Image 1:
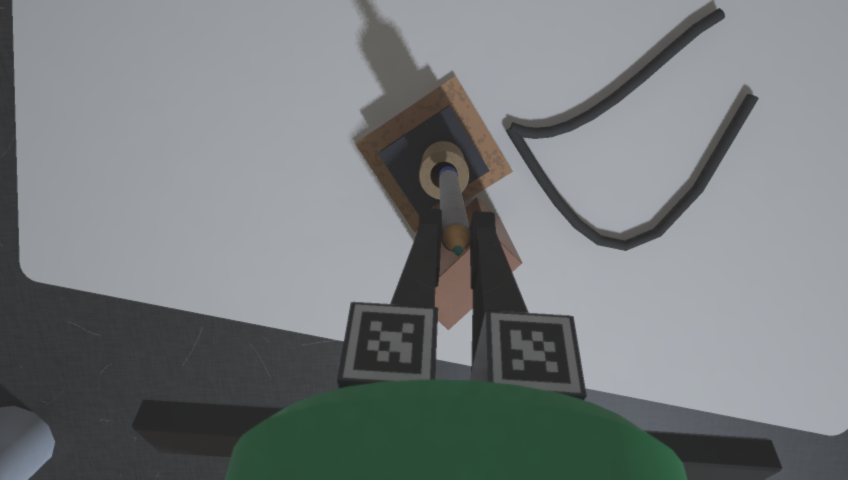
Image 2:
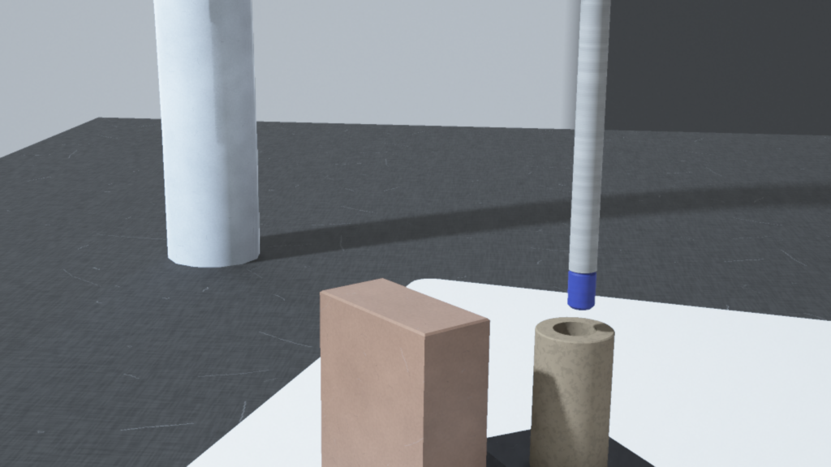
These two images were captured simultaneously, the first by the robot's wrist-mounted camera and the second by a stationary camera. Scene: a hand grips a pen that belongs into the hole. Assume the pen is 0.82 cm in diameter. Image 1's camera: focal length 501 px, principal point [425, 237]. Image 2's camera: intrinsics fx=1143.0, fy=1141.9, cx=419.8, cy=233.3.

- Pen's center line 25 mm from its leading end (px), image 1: [449, 184]

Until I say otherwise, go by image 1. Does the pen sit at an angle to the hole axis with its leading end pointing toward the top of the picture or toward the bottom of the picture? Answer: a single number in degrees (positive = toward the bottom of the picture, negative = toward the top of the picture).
0
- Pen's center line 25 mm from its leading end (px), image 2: [584, 225]
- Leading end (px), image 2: [580, 307]
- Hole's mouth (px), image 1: [444, 175]
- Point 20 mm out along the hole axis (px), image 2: [578, 264]
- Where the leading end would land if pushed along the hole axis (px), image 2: [579, 331]

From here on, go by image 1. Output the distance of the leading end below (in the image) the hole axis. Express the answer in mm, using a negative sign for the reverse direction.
-1.4

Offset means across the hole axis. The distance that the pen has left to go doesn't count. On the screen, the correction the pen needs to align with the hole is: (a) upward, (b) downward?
(b) downward
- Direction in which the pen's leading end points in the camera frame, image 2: [-0.01, 0.97, 0.24]

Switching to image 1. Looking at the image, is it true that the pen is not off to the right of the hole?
No

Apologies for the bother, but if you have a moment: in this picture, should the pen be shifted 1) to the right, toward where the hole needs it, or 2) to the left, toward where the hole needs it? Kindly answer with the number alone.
2
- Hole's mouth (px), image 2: [574, 328]
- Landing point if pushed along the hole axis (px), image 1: [447, 172]
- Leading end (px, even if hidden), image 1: [448, 174]

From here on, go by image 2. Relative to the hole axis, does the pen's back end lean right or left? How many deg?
0 degrees

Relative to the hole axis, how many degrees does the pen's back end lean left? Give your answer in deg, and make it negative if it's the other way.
0

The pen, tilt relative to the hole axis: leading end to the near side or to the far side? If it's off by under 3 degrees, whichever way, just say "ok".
ok
